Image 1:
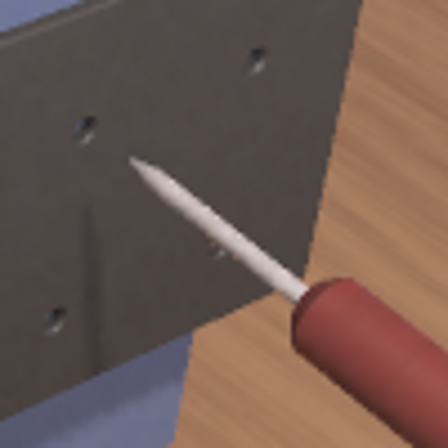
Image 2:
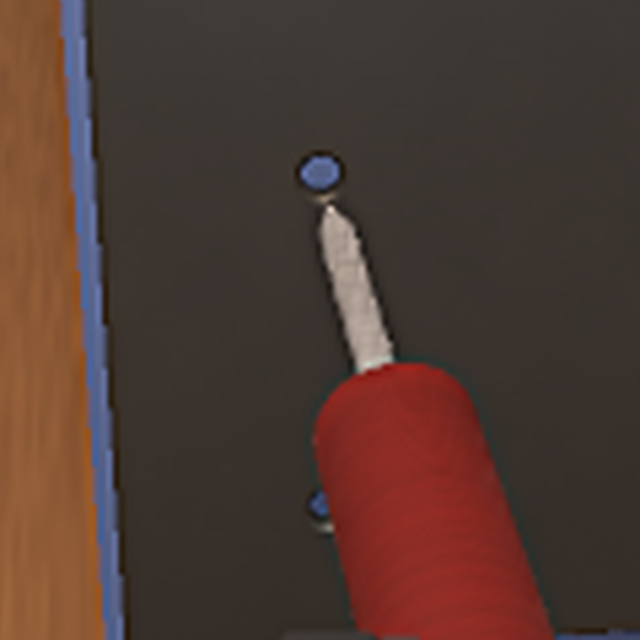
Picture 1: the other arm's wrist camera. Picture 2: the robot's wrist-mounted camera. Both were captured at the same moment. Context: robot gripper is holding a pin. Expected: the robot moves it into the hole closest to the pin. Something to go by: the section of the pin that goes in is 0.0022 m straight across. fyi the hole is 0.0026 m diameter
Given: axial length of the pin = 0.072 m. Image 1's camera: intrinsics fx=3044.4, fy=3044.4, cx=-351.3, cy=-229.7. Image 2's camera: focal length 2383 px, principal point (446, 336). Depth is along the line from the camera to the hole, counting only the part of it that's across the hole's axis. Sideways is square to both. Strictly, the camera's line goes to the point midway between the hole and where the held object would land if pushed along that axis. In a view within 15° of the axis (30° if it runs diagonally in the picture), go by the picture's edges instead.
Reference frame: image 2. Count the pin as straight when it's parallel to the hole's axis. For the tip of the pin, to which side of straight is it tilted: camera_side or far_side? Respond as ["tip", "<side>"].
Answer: ["tip", "camera_side"]

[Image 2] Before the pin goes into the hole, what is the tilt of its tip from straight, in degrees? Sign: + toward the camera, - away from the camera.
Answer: +7°

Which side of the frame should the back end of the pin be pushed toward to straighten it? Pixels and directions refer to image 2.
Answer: Left

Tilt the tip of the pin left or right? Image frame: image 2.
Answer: Right
